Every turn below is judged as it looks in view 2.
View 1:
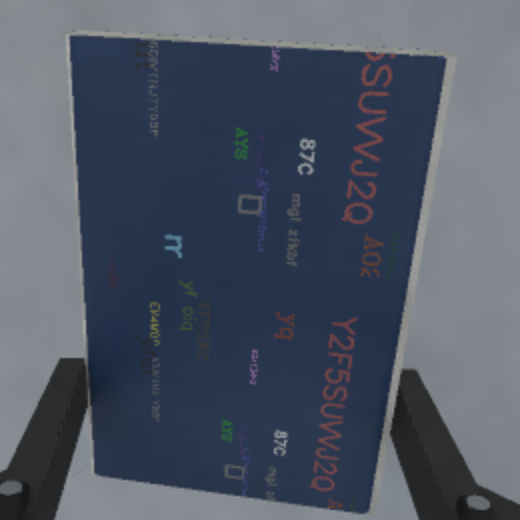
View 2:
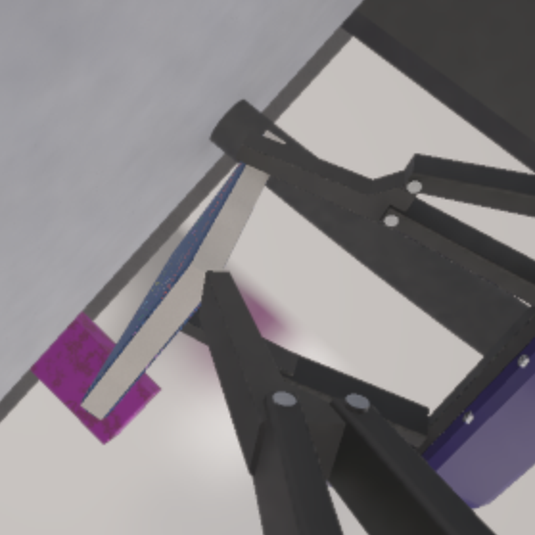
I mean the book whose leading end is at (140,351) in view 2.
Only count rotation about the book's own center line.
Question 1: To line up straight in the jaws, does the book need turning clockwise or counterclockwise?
Counterclockwise
